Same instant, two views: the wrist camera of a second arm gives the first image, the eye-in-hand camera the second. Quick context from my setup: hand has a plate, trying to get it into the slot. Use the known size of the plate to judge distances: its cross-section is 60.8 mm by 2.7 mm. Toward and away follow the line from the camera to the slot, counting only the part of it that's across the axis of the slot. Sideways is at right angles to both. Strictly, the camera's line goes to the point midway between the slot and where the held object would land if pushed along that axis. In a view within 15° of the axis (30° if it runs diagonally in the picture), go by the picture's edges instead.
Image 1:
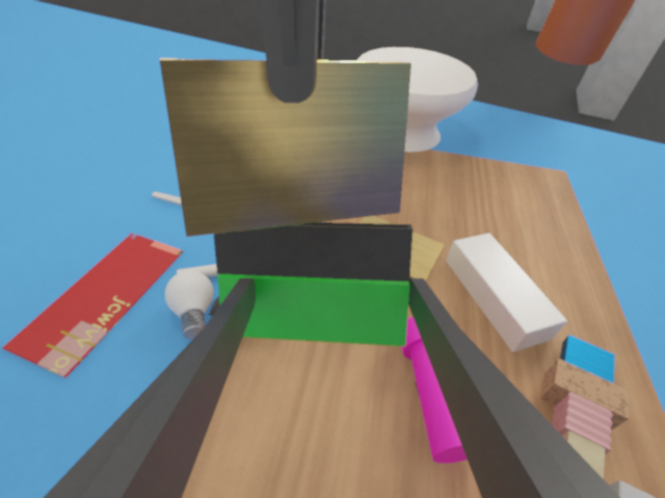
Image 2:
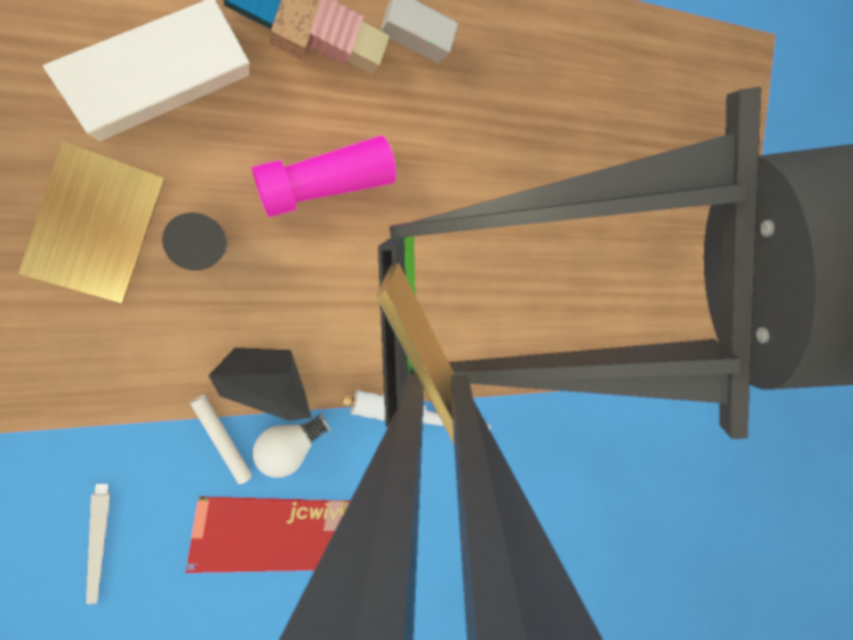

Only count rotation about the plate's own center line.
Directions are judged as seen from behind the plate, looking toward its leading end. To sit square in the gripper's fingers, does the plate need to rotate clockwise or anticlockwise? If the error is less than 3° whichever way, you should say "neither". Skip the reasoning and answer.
clockwise
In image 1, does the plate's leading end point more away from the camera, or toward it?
away
